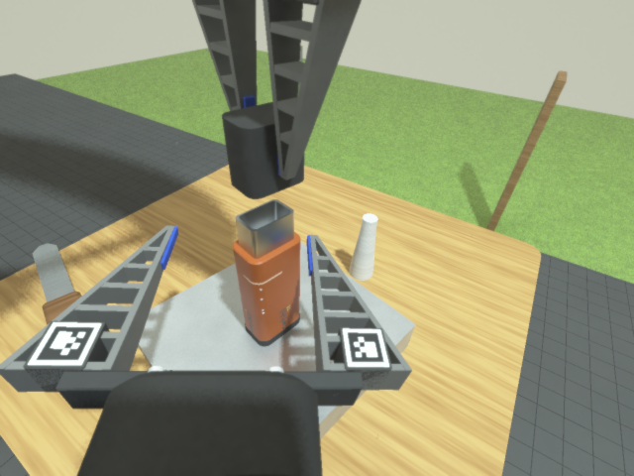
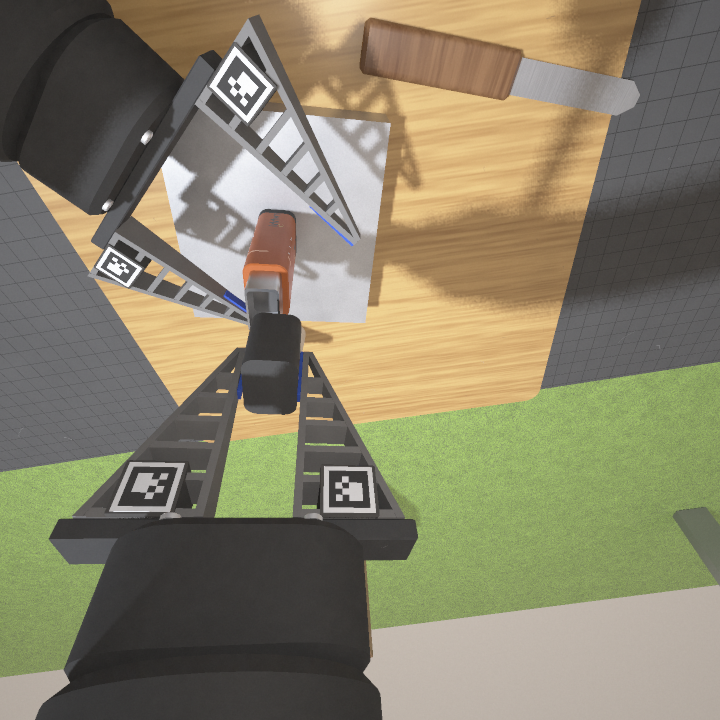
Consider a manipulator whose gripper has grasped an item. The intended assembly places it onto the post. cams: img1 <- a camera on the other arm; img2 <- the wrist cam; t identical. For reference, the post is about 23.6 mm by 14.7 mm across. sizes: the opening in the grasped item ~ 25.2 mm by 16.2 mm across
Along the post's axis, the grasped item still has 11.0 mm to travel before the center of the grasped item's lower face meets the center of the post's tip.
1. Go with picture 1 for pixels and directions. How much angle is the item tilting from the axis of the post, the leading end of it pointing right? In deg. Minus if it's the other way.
0

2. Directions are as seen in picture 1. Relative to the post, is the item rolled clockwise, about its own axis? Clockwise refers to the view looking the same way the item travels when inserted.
Yes

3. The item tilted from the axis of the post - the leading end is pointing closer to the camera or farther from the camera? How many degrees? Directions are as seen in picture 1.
0 degrees

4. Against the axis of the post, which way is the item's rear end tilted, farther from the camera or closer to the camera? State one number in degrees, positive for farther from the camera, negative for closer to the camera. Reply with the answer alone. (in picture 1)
0

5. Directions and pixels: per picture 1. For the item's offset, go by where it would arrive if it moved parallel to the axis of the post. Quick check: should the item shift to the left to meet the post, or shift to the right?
It should shift to the left.

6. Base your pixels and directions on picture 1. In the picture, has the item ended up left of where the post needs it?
No

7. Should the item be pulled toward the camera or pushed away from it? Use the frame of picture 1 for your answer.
pulled
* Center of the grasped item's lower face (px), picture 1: (268, 181)
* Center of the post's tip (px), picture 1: (265, 214)
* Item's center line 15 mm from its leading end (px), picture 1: (266, 149)
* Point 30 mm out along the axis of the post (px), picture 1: (260, 150)
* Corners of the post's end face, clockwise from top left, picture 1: (233, 217), (275, 198), (295, 211), (253, 232)
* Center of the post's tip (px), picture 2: (263, 311)
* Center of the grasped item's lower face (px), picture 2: (276, 340)
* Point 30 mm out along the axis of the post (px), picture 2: (254, 355)
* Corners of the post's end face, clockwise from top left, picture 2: (243, 288), (278, 289), (280, 332), (248, 331)
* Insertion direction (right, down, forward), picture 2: [-0.07, -0.67, 0.74]
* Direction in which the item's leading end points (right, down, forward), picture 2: [-0.07, -0.67, 0.74]
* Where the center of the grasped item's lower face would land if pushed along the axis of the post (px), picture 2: (279, 325)
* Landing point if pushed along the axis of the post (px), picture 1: (269, 201)
